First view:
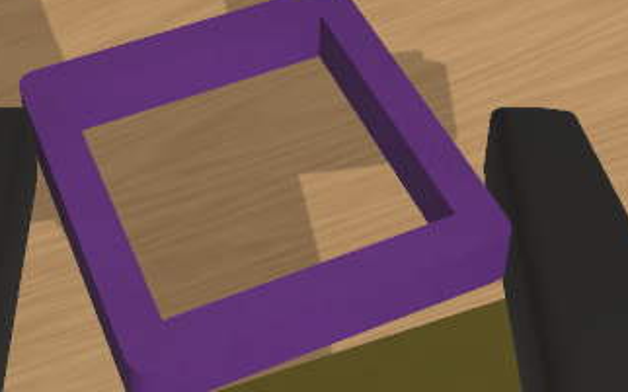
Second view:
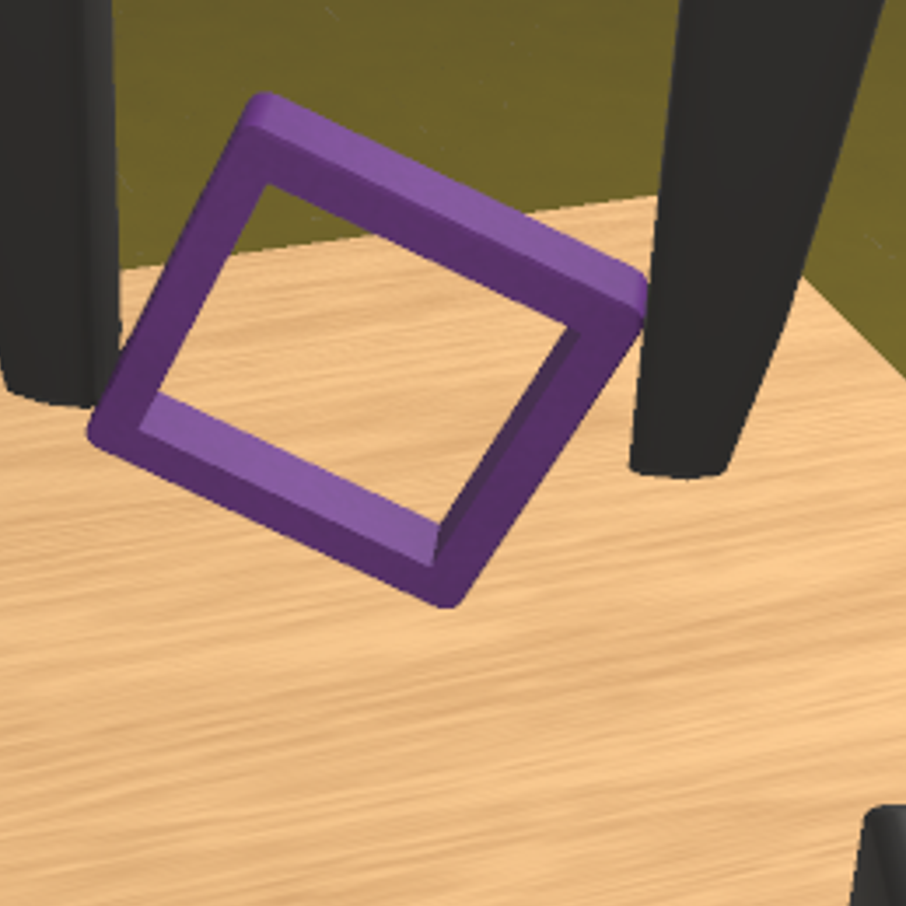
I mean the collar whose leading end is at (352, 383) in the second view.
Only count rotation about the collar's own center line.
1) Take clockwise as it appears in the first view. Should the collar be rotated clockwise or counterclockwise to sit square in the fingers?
Clockwise
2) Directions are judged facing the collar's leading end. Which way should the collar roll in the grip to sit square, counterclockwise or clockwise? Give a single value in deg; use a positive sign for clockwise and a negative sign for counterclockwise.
-23.1
